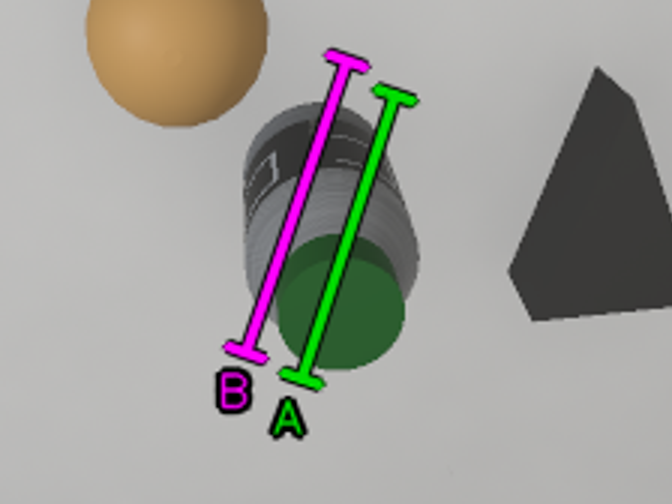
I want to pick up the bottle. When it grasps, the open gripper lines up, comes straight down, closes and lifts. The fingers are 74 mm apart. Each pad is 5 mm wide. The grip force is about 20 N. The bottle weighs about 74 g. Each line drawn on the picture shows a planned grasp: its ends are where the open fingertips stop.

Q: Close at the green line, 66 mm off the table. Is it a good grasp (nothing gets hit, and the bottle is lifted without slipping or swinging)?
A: Yes
